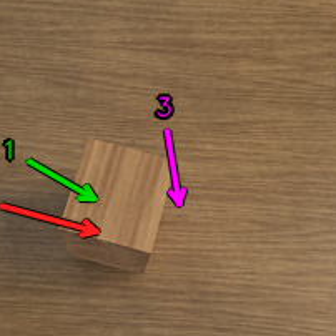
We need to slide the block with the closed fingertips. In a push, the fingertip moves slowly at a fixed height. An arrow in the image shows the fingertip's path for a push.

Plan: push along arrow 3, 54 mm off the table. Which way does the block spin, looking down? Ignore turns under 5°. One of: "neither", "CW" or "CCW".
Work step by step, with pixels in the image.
The push goes from (167, 131) to (179, 203).
In the image, it goes mostly down.
The center of mass is at (117, 212). Projected to the push's height, it's at (118, 199).
The push's line passes right of the center of mass.
Pushing down, right of the center of mass, turns it clockwise.
Answer: CW
